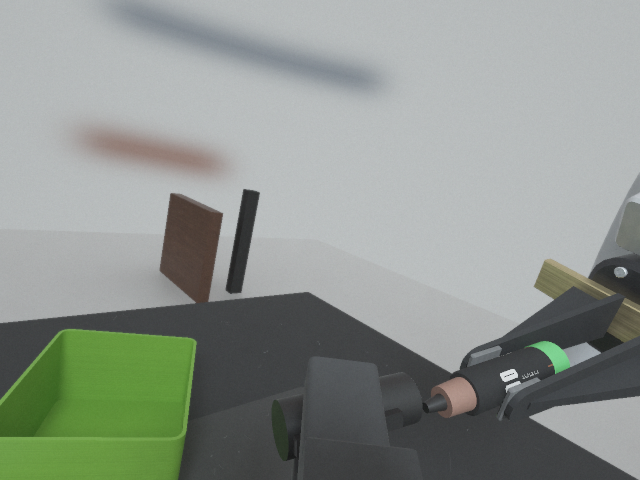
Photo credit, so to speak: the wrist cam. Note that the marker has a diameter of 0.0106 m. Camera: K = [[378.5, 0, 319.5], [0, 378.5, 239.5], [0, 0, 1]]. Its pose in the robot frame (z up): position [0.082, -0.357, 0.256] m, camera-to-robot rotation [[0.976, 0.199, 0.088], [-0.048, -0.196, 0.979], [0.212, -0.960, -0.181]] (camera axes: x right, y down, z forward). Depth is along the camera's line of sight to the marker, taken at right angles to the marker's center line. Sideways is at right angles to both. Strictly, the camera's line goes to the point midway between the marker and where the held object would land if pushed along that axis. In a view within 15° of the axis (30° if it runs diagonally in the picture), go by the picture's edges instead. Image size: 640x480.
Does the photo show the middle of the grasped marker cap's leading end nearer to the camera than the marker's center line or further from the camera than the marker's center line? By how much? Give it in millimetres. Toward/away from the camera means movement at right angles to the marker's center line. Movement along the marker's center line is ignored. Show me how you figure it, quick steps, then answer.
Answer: Leading end at (407, 397), marker at (425, 407)
Gap along the axis ≈ 3.3 mm
Pushed straight on, it lands at (415, 394)
Its miss has a component of 3.6 px further from the camera
Scale that way ≈ 1.75 px/mm
Offset = 3.6 / 1.75 = 2.1 mm
Answer: further, 2.1 mm
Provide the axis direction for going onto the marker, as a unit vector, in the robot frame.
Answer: [0.89, 0.39, 0.22]
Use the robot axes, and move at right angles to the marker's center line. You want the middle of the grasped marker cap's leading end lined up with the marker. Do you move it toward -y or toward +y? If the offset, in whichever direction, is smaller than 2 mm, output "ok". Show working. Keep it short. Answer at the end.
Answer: Move toward the bottom of the picture ≈ 4.5 mm, along [0.43, -0.61, -0.66]
Move further from the camera ≈ -2.1 mm, along [-0.12, 0.69, -0.71]
y: 4.5 × -0.61 + -2.1 × 0.69 = -4.2 mm
Answer: -y
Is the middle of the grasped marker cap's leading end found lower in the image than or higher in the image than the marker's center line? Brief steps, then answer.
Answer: Leading end at (407, 397), marker at (425, 407)
Gap along the axis ≈ 3.3 mm
Pushed straight on, it lands at (415, 394)
Its miss has a component of 16.0 px toward the top of the picture
Scale that way ≈ 3.54 px/mm
Offset = 16.0 / 3.54 = 4.5 mm
Answer: higher
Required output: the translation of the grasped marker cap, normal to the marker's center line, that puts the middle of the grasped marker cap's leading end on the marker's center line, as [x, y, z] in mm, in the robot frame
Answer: [2.2, -4.2, -1.5]
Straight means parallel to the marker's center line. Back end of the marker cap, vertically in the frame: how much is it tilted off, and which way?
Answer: 4°, up
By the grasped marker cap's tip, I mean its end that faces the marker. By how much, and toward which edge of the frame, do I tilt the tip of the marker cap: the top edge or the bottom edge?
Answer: 4° toward the top edge
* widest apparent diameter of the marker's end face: 11 px
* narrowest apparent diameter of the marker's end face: 6 px
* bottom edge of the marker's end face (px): (427, 413)
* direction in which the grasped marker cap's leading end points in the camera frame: [0.92, -0.04, 0.40]
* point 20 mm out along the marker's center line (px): (370, 428)
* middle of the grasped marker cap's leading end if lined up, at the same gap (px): (417, 411)
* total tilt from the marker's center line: 4°
